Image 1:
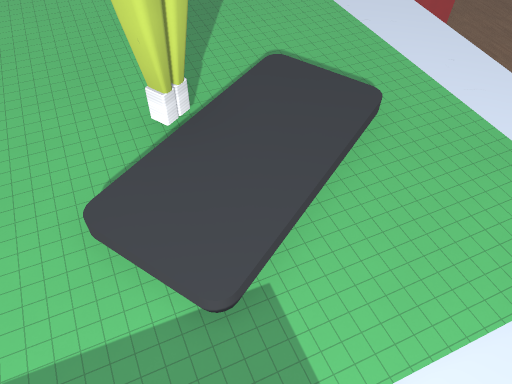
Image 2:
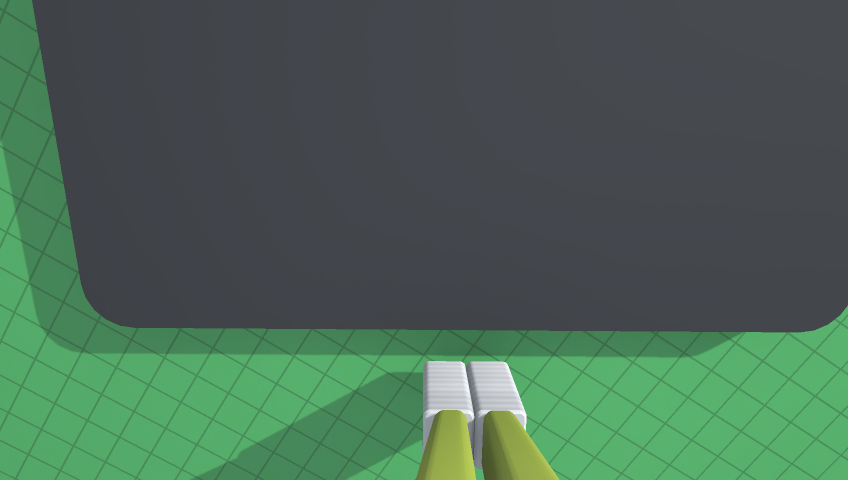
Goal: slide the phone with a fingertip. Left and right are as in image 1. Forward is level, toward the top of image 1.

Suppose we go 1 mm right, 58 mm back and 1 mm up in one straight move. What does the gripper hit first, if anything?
The phone
